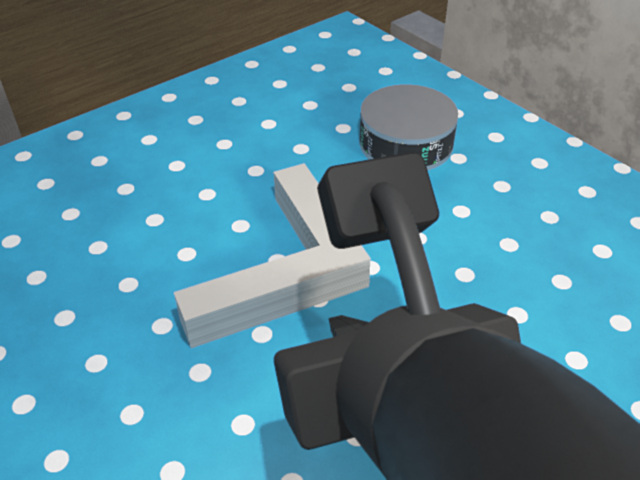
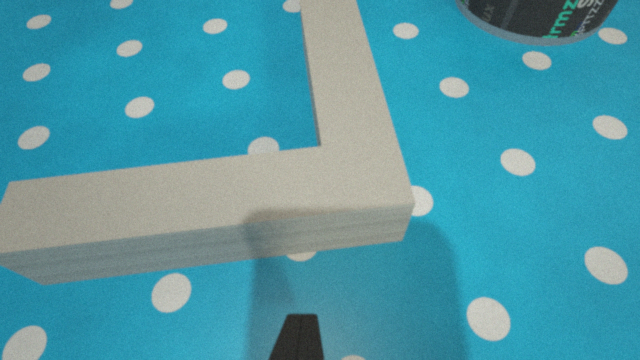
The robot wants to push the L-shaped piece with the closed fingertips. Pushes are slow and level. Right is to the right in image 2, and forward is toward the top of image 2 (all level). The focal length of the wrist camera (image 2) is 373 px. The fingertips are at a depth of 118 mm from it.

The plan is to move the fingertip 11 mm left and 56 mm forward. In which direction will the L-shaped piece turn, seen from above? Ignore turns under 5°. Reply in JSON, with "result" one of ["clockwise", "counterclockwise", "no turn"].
{"result": "no turn"}

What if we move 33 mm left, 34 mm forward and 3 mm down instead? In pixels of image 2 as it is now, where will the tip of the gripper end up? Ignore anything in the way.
(219, 231)

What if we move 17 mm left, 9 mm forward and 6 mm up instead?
(249, 288)

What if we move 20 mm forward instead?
(304, 262)
